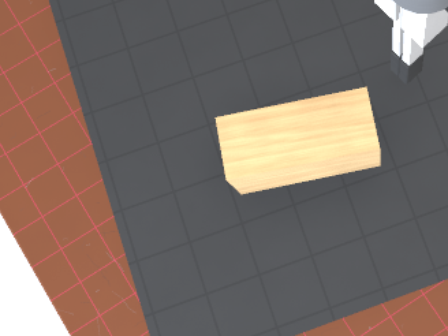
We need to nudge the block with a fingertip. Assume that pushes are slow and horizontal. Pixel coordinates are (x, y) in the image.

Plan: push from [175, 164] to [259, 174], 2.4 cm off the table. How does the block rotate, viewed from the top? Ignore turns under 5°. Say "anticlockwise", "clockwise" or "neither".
anticlockwise
